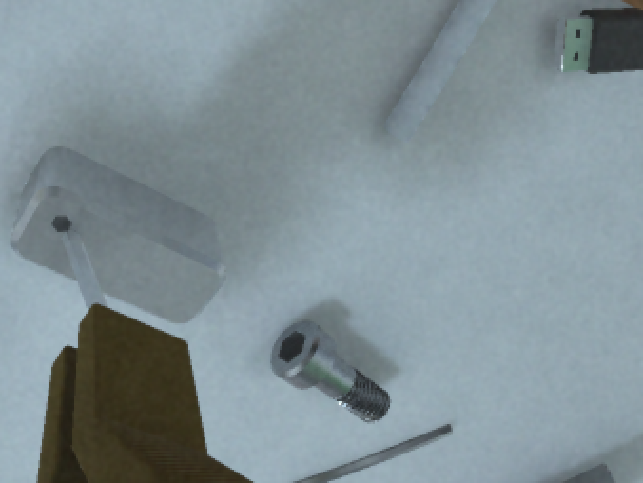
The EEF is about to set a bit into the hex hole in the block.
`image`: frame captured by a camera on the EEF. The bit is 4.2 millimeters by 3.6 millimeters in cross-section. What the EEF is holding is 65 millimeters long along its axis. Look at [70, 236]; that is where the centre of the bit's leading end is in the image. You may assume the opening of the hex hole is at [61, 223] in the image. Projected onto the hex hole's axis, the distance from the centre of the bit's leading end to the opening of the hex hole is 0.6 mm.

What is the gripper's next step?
Swing the bit's tail end 16 deg to the left, pivoting on its tip. Move the bit 2 mm to the left and 3 mm toward the viewer. Then slide it straight in.
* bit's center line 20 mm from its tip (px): [91, 291]
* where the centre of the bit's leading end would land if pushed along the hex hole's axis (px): [70, 234]
